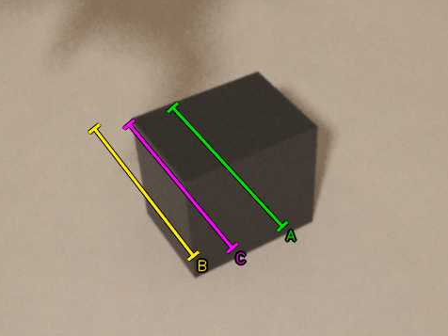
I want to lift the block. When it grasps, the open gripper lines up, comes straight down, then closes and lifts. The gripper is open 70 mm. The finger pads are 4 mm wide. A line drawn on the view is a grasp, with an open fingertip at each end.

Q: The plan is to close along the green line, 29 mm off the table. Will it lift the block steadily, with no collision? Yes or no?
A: Yes
